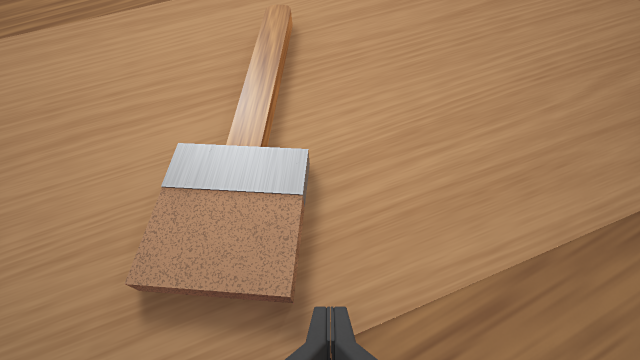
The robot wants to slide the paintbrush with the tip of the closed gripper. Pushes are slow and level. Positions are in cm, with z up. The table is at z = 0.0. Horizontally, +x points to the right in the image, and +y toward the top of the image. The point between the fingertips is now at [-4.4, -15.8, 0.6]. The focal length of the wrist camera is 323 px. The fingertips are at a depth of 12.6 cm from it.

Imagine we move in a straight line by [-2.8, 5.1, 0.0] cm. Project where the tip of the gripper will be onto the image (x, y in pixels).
[270, 205]

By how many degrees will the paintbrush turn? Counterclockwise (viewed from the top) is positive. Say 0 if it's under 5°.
-9
